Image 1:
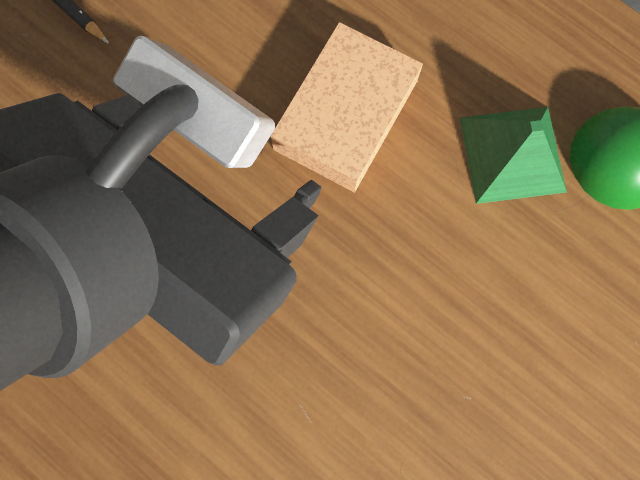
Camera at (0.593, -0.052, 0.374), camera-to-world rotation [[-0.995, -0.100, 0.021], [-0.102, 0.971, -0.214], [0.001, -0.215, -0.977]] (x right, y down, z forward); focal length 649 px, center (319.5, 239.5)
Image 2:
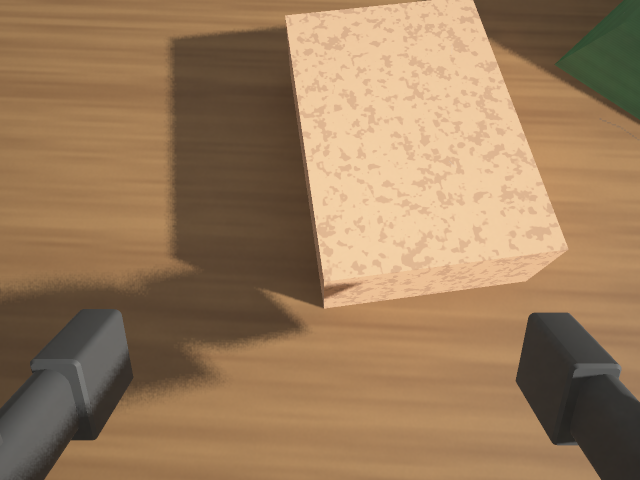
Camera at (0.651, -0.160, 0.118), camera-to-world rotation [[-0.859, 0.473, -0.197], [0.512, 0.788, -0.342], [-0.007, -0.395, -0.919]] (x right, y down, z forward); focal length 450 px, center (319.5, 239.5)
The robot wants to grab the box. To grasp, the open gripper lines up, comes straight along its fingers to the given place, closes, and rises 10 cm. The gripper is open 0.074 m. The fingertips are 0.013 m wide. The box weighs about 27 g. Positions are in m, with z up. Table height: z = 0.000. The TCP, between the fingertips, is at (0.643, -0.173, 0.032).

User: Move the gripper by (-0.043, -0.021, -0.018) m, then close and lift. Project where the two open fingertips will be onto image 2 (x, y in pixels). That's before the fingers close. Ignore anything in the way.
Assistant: (282, 202) and (566, 204)

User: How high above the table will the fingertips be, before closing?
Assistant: 0.014 m

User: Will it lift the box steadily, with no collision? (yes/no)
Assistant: yes
